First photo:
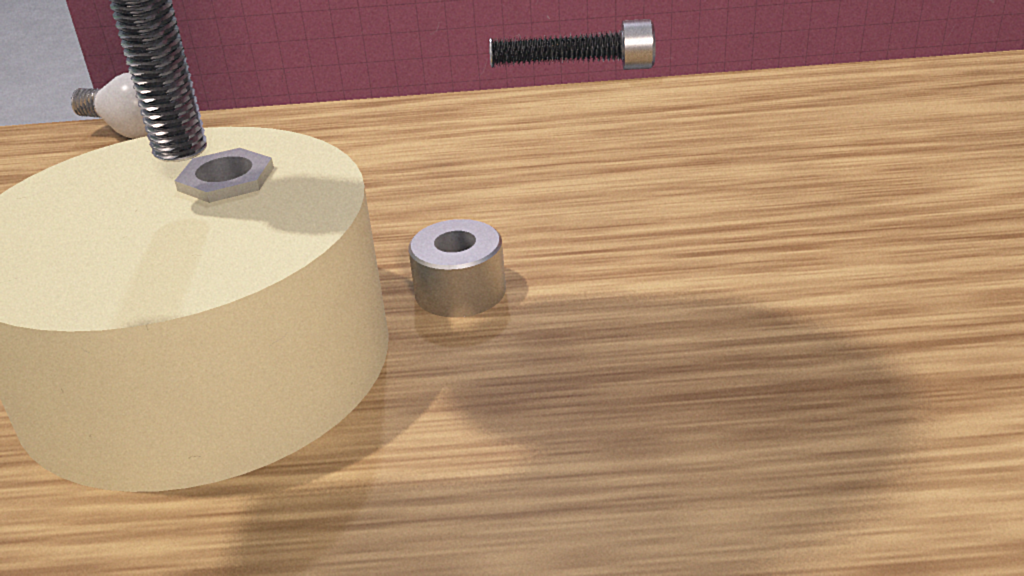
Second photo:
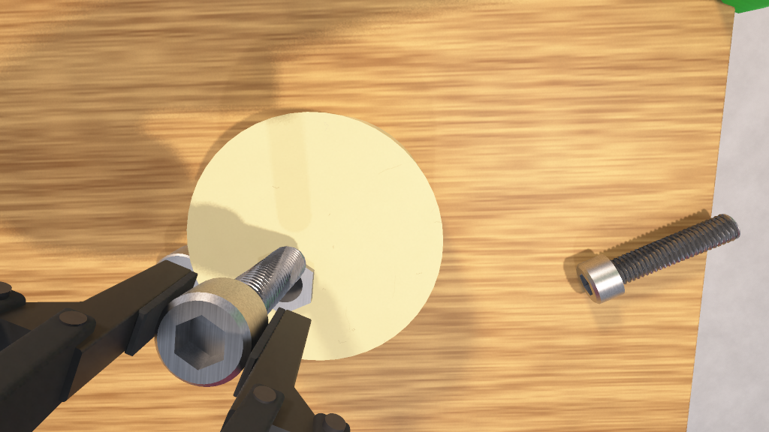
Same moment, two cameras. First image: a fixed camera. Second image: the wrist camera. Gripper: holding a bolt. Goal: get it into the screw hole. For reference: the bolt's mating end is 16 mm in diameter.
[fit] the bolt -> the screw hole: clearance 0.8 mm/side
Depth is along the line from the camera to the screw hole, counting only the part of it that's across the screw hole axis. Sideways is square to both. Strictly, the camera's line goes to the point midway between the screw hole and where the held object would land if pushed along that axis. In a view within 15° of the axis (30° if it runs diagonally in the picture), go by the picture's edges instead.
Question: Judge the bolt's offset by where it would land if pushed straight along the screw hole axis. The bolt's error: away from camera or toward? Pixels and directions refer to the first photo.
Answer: Toward the camera.
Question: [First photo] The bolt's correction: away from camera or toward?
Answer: Away from the camera.
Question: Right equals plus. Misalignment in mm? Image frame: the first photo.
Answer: -10.8 mm
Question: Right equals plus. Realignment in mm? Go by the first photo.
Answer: 10.8 mm
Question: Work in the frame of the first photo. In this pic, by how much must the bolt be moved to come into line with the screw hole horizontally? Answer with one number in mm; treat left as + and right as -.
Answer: -10.8 mm
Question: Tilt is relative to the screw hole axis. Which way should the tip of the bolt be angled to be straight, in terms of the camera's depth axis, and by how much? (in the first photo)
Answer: Toward the camera, 5°
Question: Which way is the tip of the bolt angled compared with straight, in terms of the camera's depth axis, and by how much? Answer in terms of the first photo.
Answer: Away from the camera, 5°
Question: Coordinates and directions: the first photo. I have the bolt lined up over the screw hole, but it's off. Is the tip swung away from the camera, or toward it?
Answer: Away from the camera.
